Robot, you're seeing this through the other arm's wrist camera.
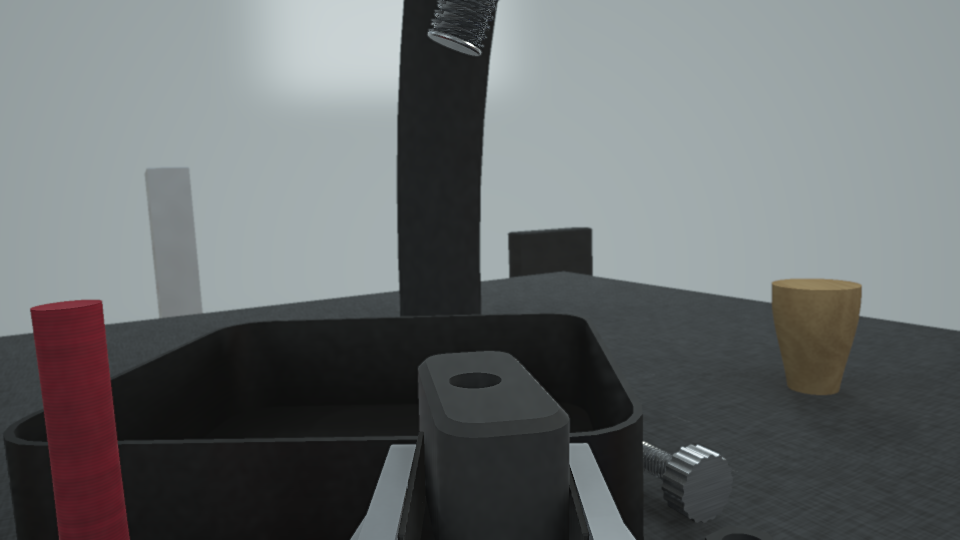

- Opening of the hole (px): [475, 380]
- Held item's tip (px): [453, 45]
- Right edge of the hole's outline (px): [501, 379]
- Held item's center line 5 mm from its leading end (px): [463, 16]
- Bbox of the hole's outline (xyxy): [448, 372, 501, 388]
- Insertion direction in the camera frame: [0.02, 0.99, 0.12]
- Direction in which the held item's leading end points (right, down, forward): [-0.34, 0.92, 0.18]
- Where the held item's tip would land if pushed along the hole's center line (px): [461, 393]
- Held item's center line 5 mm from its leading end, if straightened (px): [453, 15]

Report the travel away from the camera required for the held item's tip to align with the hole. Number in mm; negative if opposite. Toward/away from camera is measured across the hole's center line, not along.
8.2

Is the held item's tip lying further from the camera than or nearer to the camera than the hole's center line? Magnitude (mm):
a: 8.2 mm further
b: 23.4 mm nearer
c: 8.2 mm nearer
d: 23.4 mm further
c

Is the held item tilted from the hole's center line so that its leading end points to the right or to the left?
Left

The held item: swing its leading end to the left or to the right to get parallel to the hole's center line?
Right

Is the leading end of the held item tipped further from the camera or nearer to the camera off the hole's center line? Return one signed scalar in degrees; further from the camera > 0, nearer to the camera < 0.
5

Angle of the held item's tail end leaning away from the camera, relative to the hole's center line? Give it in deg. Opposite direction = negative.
-5

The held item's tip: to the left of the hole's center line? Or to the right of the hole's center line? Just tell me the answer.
Left

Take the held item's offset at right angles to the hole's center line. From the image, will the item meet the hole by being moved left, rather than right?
No
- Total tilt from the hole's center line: 21°
